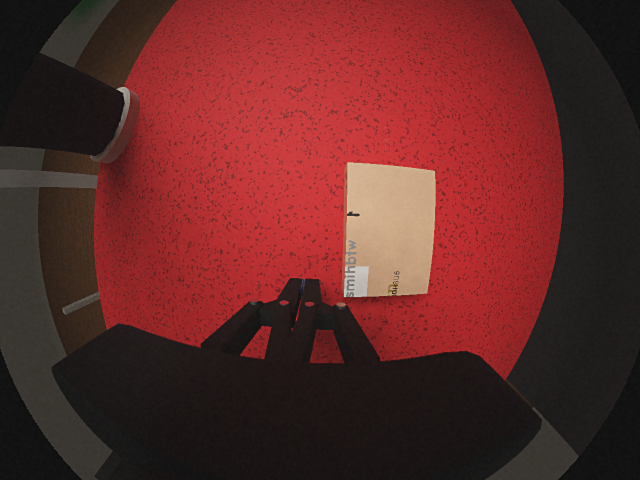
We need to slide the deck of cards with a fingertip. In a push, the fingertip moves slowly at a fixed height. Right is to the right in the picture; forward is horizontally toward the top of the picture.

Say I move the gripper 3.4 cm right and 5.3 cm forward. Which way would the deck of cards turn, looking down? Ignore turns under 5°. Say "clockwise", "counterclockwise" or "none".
clockwise
